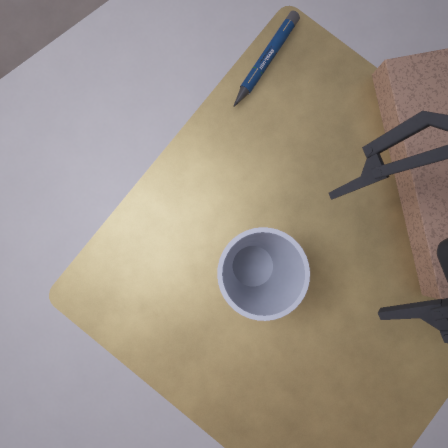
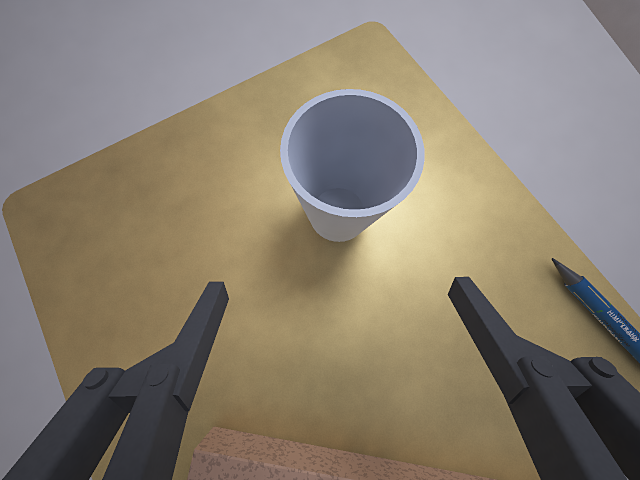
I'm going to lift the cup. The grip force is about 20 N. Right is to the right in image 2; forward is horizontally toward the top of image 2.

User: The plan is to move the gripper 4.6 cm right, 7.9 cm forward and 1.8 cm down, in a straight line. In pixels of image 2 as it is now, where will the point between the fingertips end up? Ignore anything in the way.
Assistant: (422, 134)

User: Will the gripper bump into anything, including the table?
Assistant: Yes.

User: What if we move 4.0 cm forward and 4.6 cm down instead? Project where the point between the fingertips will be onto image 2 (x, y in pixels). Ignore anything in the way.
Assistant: (331, 223)

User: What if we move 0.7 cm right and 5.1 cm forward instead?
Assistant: (353, 164)
